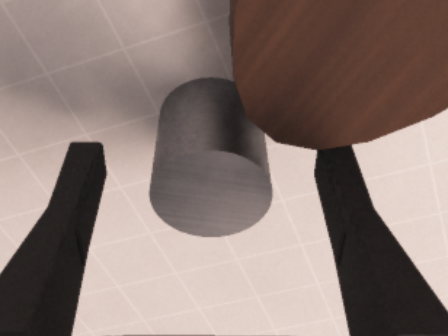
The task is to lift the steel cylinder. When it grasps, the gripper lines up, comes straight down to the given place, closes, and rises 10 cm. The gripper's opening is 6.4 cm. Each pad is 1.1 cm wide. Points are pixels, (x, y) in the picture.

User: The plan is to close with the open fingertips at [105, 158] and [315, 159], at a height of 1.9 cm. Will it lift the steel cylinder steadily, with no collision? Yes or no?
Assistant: Yes
